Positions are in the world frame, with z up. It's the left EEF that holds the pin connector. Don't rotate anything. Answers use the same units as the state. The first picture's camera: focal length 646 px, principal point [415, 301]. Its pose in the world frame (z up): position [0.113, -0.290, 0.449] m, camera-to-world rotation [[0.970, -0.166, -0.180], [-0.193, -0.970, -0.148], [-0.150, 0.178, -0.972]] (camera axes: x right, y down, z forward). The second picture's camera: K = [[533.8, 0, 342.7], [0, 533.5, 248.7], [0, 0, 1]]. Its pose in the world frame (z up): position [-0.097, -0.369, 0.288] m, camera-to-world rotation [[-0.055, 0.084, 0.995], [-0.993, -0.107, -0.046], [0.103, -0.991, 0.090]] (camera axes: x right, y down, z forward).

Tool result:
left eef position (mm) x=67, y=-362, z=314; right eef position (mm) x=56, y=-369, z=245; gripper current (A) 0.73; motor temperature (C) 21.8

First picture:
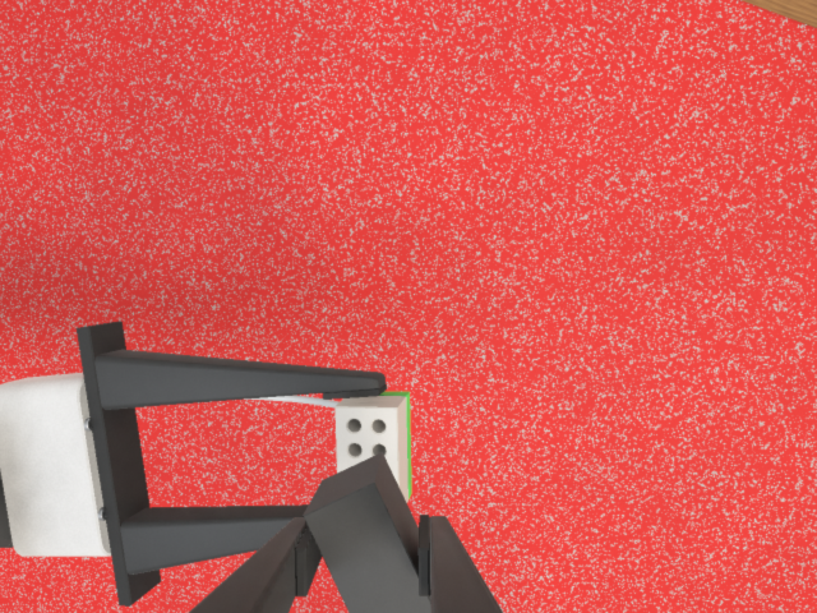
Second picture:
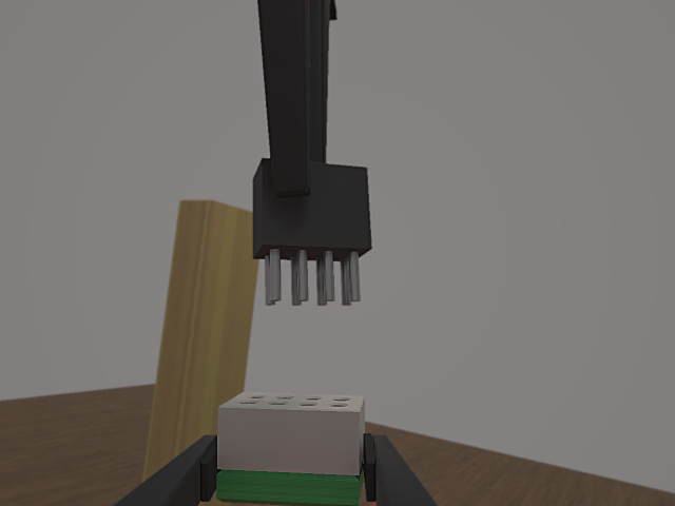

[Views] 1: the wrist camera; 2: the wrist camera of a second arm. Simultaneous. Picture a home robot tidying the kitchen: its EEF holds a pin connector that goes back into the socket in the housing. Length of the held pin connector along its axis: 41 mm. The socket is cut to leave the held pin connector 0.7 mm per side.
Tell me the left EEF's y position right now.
-362 mm
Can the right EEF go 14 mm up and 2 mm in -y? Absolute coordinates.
x=56, y=-371, z=259
